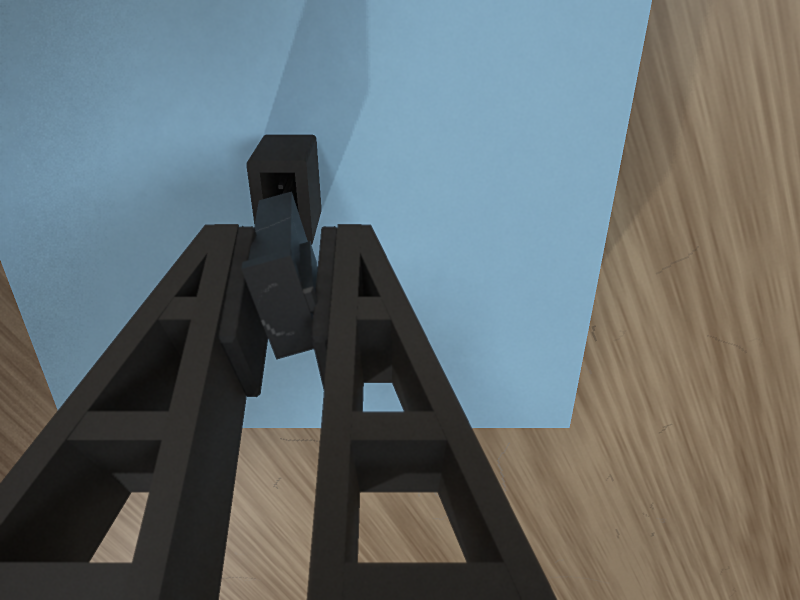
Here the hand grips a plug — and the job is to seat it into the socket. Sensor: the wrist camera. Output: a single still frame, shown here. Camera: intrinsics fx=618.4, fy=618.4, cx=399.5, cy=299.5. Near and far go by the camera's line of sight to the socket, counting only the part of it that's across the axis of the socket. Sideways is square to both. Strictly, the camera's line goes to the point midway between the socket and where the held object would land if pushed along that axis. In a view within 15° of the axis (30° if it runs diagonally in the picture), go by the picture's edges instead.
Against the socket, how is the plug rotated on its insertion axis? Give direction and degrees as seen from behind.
Anticlockwise 13°
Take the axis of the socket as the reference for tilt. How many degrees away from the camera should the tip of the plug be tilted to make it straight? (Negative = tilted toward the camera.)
-9°
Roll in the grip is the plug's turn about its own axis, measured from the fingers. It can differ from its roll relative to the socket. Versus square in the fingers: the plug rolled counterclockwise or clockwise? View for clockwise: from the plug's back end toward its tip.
Counterclockwise
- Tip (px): [286, 227]
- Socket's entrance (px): [280, 204]
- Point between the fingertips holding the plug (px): [296, 260]
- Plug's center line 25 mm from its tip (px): [283, 298]
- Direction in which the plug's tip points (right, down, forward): [-0.15, -0.43, 0.89]
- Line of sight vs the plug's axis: 19 degrees
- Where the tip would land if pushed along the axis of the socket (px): [294, 205]
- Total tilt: 10 degrees
